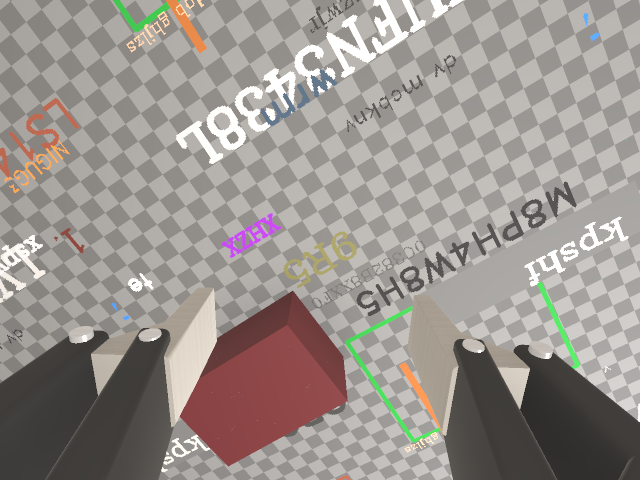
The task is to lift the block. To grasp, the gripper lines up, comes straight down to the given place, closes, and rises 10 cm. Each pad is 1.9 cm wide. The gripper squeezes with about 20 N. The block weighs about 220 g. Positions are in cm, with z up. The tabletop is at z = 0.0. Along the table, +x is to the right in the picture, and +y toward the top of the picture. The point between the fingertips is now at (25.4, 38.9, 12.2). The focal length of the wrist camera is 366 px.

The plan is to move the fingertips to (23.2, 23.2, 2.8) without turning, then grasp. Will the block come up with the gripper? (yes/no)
no

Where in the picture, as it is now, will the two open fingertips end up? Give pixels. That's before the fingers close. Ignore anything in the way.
(240, 451) and (329, 454)

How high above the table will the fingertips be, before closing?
2.8 cm

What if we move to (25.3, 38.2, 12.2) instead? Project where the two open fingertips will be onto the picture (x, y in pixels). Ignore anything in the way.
(211, 336) and (403, 342)

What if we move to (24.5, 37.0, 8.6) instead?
(220, 314) and (364, 319)

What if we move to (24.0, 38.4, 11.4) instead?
(181, 317) and (362, 323)

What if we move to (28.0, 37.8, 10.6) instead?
(300, 320) and (468, 326)
